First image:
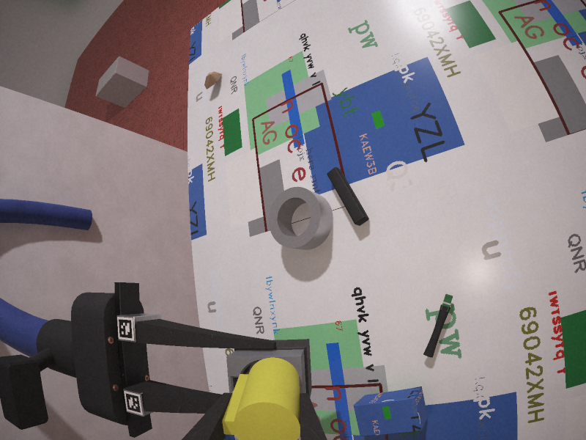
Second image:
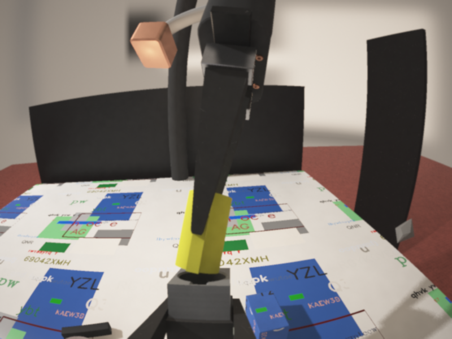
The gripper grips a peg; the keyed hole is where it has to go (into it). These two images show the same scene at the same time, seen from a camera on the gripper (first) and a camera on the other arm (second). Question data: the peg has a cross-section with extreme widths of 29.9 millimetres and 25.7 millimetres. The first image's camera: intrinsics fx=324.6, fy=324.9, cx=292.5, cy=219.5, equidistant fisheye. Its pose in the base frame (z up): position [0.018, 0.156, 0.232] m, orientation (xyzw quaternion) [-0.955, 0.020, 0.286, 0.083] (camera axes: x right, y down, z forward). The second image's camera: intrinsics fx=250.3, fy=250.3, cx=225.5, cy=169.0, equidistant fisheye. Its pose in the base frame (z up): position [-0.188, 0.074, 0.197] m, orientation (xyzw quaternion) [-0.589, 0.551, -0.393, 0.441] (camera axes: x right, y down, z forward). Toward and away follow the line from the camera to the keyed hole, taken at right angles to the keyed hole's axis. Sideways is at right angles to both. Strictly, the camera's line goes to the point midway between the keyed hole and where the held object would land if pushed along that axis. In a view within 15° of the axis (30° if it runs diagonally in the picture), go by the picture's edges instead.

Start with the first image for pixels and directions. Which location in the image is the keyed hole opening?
(264, 385)
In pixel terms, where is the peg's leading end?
(273, 380)
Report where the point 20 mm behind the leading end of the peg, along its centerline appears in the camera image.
(270, 399)
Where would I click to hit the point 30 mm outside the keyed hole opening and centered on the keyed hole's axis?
(251, 404)
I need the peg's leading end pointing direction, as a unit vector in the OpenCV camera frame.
[0.01, 0.02, 1.00]
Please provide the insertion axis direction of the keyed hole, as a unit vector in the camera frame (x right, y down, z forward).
[0.11, 0.20, 0.97]
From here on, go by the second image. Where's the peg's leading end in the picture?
(197, 268)
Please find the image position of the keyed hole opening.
(202, 275)
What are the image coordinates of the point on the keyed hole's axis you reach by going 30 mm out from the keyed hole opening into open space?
(201, 222)
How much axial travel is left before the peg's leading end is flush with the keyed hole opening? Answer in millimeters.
2.8 mm
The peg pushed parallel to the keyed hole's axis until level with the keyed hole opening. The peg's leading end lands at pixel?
(197, 272)
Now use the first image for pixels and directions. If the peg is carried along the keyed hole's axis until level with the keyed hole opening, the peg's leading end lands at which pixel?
(274, 378)
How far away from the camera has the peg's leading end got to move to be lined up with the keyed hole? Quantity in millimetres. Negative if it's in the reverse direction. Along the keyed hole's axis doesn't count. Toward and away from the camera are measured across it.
6.1
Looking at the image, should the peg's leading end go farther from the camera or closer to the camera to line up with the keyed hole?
Farther
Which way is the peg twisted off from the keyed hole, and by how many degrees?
Clockwise, 2°
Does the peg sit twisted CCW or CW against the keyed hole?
It sits twisted 2° CW.
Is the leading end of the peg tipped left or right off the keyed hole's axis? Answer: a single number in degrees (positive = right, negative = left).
-10
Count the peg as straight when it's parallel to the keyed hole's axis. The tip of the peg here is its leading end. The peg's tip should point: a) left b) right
b
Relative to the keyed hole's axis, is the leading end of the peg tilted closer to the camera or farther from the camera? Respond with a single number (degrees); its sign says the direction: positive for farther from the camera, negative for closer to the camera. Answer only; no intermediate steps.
-6
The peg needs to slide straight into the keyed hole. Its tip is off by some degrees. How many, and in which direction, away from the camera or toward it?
6 degrees, toward the camera.
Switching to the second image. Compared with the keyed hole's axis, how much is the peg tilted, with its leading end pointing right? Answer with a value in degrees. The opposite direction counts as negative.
-11
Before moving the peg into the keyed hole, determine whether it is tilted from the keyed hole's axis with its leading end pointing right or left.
Left
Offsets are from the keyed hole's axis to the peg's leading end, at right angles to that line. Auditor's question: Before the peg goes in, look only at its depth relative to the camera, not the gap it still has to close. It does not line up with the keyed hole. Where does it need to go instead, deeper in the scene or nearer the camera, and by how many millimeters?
Nearer the camera, 5.8 mm
